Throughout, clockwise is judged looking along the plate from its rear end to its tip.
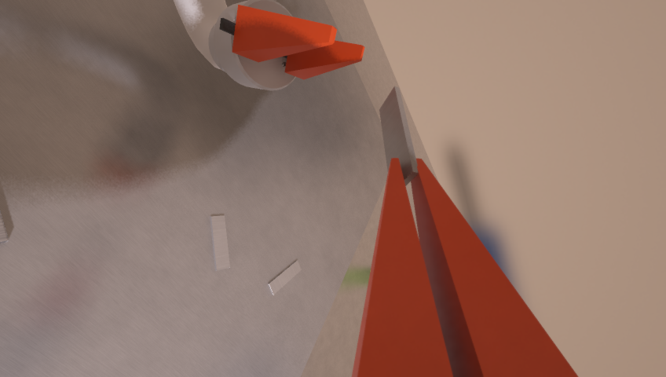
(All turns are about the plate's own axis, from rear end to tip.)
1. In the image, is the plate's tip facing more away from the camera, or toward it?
Away
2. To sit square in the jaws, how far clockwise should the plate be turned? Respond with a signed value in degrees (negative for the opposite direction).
-22
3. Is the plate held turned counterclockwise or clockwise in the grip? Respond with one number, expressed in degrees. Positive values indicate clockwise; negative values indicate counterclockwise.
22
